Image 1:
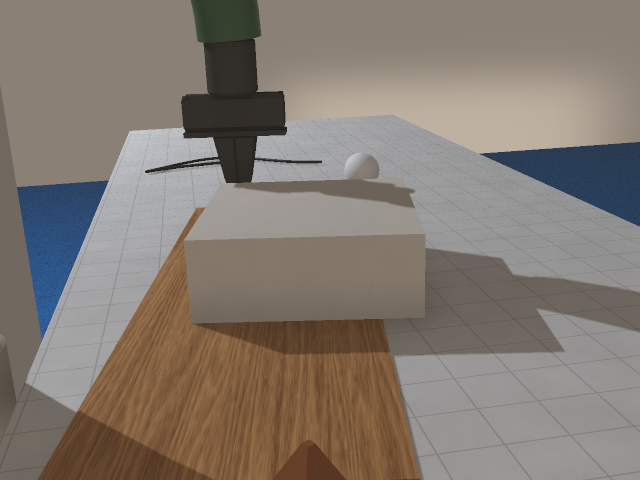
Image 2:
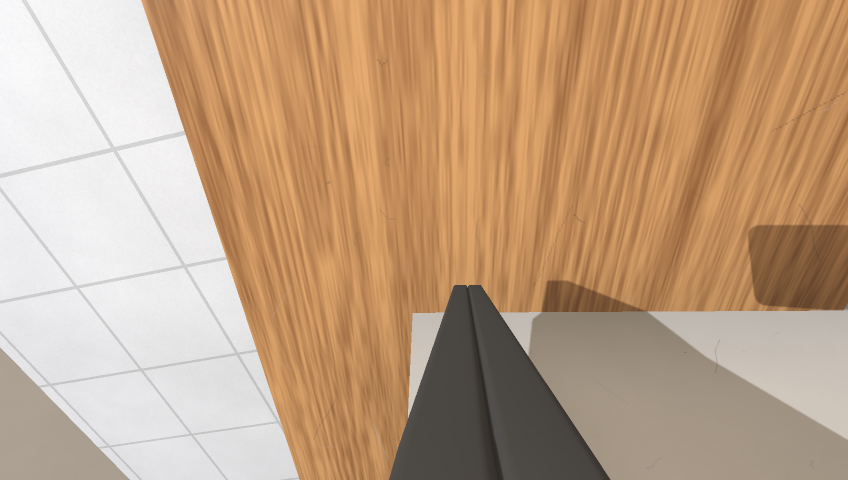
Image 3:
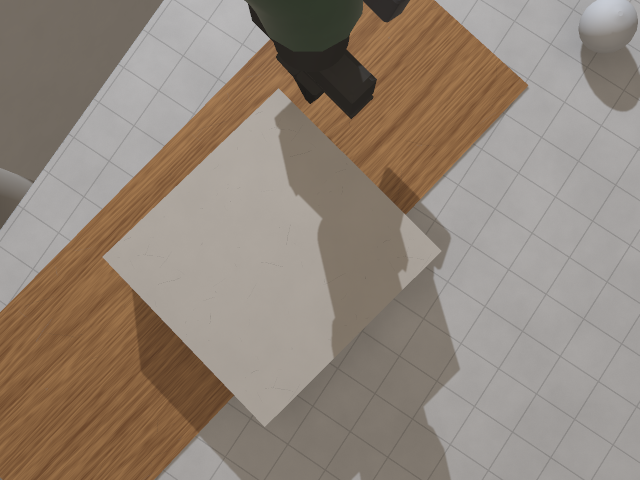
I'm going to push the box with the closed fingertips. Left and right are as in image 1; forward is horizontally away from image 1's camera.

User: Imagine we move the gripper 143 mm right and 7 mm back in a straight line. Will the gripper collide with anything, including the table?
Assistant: No
